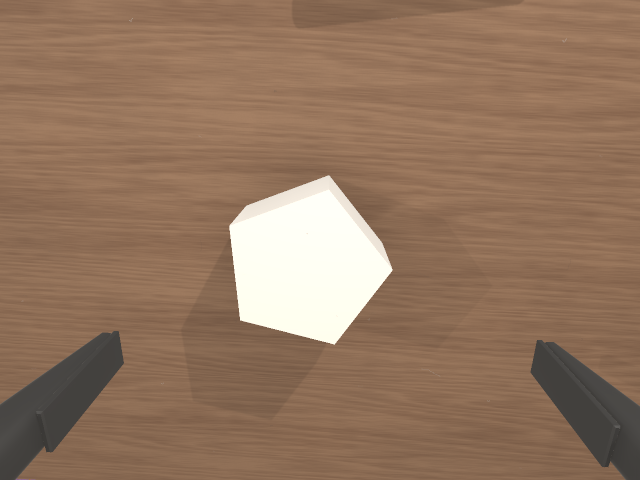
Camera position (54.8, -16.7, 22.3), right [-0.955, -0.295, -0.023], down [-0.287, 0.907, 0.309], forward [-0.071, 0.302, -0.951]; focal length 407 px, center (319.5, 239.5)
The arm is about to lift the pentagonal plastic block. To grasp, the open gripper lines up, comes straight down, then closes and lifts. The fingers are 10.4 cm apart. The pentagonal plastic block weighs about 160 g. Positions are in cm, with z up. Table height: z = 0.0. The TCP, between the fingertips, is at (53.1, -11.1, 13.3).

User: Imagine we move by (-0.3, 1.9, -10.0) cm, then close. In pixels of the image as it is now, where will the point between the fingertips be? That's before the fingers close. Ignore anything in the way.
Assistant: (321, 270)

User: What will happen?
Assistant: It's held firmly, and lifts cleanly.
